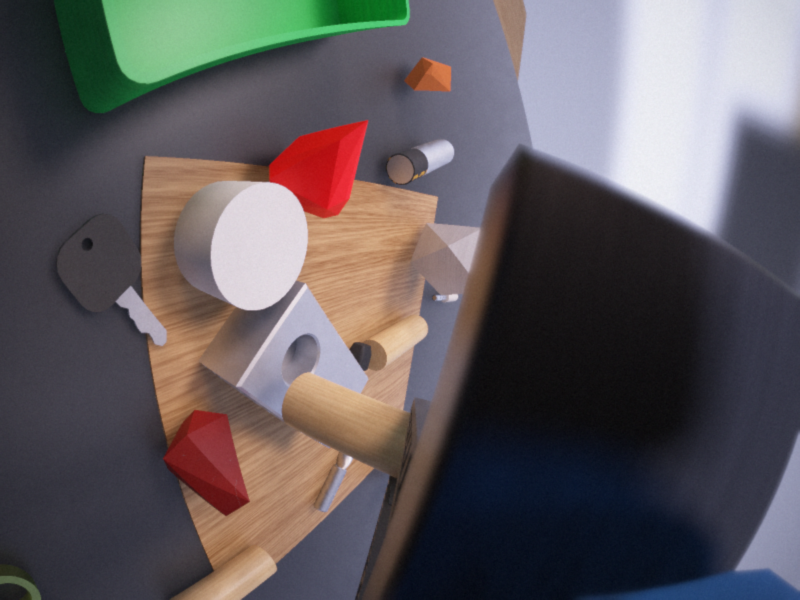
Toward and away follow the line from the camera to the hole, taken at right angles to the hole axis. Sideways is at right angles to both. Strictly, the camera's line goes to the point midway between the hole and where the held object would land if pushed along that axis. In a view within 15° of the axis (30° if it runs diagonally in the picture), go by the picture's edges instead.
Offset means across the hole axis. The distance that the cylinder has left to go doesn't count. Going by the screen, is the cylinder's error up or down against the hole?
The error is down on the screen.

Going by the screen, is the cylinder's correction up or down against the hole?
The correction is up on the screen.

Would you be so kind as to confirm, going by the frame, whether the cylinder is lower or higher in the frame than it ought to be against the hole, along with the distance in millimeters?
Lower, 14.6 mm

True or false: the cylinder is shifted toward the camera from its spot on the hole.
True

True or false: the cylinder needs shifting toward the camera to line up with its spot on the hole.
False

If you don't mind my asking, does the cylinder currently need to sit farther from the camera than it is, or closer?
farther
